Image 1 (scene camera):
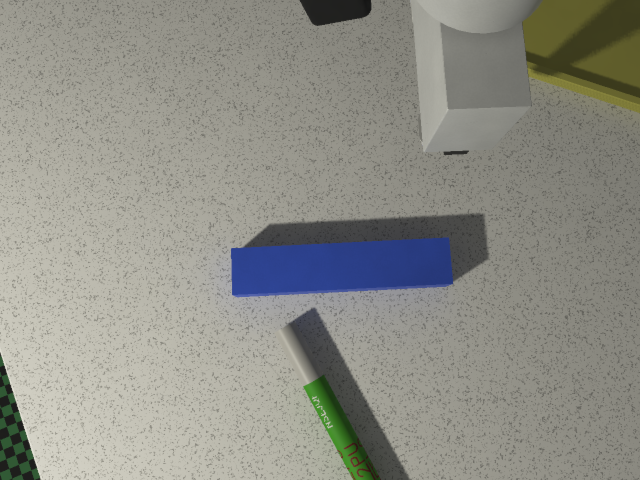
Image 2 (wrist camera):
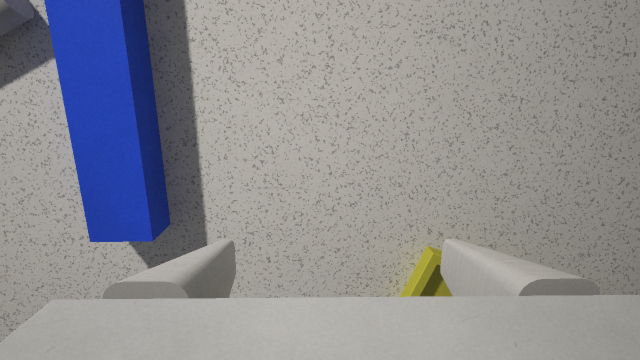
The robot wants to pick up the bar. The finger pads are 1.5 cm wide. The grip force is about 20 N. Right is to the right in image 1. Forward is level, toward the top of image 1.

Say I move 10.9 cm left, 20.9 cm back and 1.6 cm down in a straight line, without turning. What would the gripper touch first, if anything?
Nothing
